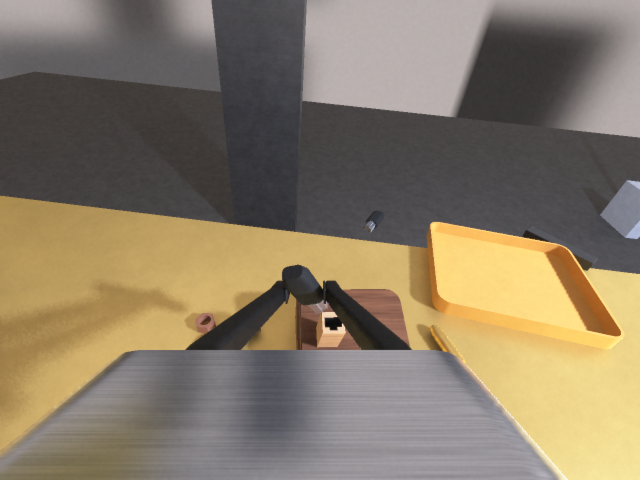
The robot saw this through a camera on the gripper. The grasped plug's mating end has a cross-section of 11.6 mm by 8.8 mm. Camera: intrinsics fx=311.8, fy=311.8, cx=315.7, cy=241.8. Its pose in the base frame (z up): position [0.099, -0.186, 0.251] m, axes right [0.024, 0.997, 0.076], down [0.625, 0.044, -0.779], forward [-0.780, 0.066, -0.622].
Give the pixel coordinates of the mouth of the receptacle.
(333, 322)
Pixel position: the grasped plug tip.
(319, 305)
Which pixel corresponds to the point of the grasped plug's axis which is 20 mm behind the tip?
(309, 293)
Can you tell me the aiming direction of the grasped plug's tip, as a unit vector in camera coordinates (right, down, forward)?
[0.33, 0.55, 0.77]
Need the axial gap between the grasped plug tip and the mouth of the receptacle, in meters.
0.011
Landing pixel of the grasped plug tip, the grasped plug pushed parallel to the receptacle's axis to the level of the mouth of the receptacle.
(317, 311)
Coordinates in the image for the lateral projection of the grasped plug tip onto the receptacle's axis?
(335, 316)
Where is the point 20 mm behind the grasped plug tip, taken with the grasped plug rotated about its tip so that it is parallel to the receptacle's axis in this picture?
(322, 293)
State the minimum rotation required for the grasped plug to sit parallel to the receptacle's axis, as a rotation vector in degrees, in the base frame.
[-24, 3, 8]
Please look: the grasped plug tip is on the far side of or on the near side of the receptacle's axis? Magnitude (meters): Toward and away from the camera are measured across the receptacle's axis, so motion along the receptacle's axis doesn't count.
0.003 m to the far side
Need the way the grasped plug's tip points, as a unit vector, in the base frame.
[-0.24, 0.41, -0.88]
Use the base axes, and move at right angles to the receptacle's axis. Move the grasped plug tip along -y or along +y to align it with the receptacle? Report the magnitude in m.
0.011 m +y
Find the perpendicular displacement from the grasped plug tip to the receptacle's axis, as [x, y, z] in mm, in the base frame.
[7.0, 10.9, -2.5]
